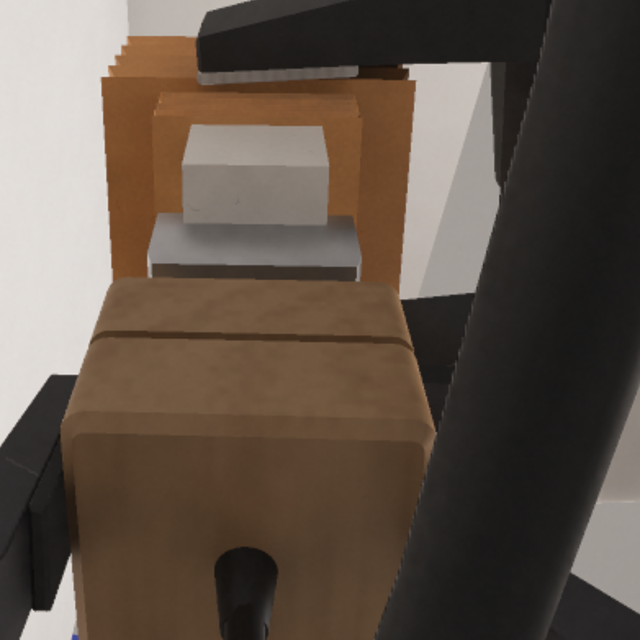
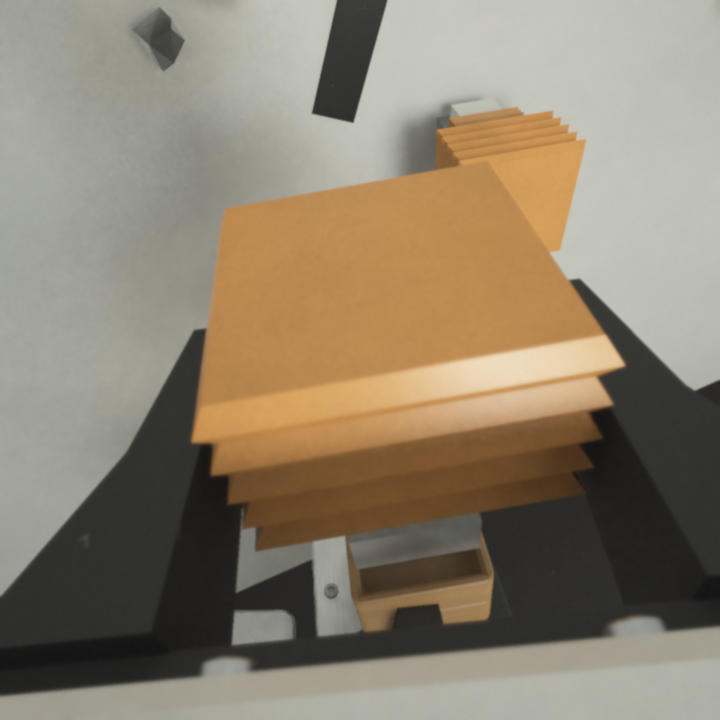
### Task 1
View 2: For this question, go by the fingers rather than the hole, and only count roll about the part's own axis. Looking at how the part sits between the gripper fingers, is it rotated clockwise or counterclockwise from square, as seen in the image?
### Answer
Counterclockwise
